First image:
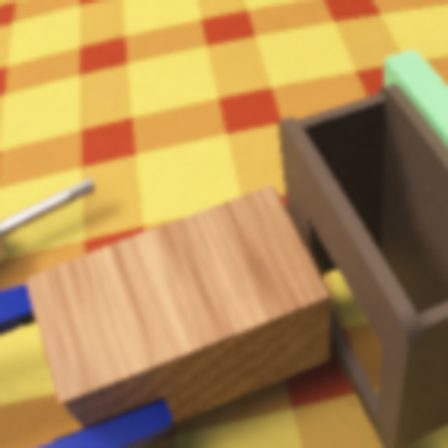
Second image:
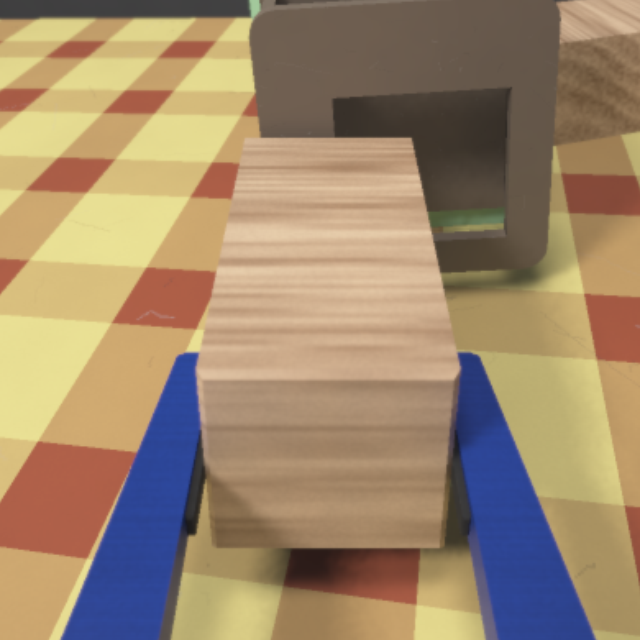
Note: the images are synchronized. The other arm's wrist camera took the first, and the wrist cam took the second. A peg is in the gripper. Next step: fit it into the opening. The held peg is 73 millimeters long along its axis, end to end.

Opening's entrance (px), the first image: (343, 322)
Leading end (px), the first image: (304, 274)
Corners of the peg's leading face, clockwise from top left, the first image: (276, 188), (330, 293), (330, 354), (282, 258)
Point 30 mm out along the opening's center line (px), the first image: (236, 366)
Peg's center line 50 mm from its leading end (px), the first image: (138, 339)
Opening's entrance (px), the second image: (423, 170)
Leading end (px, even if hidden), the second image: (328, 206)
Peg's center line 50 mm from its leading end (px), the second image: (328, 359)
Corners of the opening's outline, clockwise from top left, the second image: (331, 98), (511, 87), (506, 236), (342, 246)
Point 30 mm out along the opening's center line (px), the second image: (439, 246)
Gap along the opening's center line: 0.0017 m
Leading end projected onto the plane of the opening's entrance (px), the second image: (328, 202)
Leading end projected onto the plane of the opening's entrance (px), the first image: (309, 272)
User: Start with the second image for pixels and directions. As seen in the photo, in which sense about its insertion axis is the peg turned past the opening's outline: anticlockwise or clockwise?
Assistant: clockwise
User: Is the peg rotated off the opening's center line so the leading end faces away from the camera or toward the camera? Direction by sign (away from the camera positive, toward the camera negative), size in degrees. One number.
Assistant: 0.0
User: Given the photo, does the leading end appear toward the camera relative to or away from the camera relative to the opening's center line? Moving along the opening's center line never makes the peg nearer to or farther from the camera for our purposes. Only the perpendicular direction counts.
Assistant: Away
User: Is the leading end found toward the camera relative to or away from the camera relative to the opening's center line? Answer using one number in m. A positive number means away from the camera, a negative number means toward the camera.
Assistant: 0.0062
